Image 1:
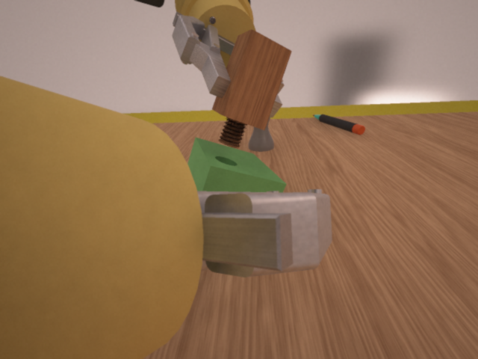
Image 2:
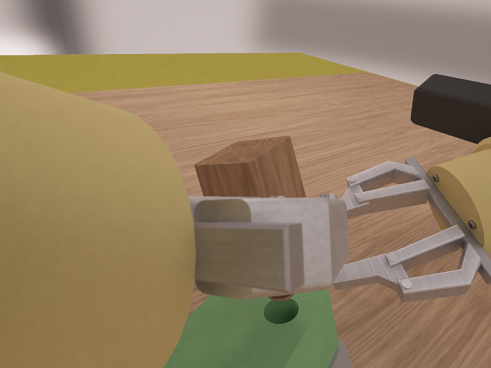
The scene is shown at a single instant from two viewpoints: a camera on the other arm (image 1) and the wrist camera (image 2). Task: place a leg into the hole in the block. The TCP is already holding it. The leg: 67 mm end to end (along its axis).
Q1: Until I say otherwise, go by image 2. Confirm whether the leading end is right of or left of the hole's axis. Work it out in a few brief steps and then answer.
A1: Leading end at (281, 289), hole at (280, 309)
Gap along the axis ≈ 12.2 mm
Pushed straight in, it lands at (286, 310)
Its miss has a component of 5.6 px right
Scale that way ≈ 2.13 px/mm
Offset = 5.6 / 2.13 = 2.6 mm
So: Right

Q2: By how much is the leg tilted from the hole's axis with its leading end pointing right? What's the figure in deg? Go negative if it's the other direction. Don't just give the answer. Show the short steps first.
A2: Leading end at (281, 289)
50 mm back along its center line: (253, 190)
If it were straight, that would be at (257, 188)
The difference has a component of 4.0 px left
At about 2.5 px/mm, that's 4.0 / 2.5 = 1.6 mm
Its tail end leans asin(1.6 / 50) = 2° that way, so its leading end points right
So: +2

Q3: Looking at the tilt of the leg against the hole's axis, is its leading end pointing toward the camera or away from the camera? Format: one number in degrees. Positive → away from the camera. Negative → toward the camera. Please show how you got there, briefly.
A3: Leading end at (281, 289)
50 mm back along its center line: (253, 190)
If it were straight, that would be at (257, 188)
The difference has a component of 0.7 px toward the camera
At about 0.85 px/mm, that's 0.7 / 0.85 = 0.8 mm
Its tail end leans asin(0.8 / 50) = 1° that way, so its leading end points away from the camera
So: +1
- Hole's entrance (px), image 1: (226, 160)
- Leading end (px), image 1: (228, 144)
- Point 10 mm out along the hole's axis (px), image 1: (230, 148)
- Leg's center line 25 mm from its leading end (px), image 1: (240, 109)
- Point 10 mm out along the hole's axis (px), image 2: (276, 292)
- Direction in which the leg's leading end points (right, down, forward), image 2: [0.26, 0.91, 0.33]
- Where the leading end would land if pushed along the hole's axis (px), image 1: (223, 160)
